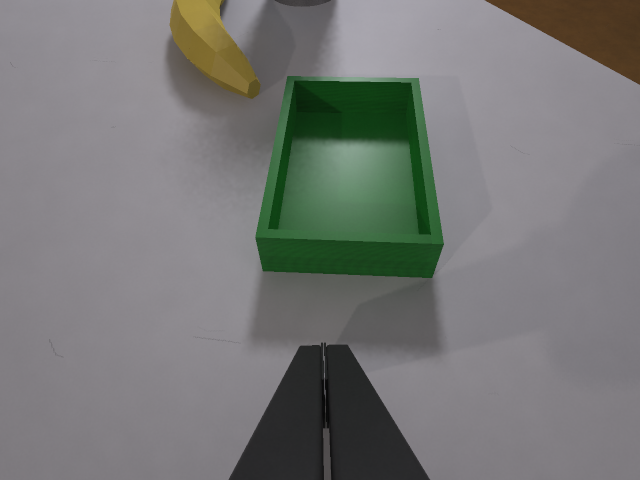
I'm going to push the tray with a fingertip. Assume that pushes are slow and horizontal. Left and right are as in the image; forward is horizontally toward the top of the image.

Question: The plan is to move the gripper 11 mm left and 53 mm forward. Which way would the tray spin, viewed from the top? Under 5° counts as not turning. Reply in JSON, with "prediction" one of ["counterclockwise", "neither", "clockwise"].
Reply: {"prediction": "clockwise"}

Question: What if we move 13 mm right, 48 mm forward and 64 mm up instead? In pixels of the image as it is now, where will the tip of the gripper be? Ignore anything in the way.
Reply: [369, 100]

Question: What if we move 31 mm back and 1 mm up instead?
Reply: [324, 471]
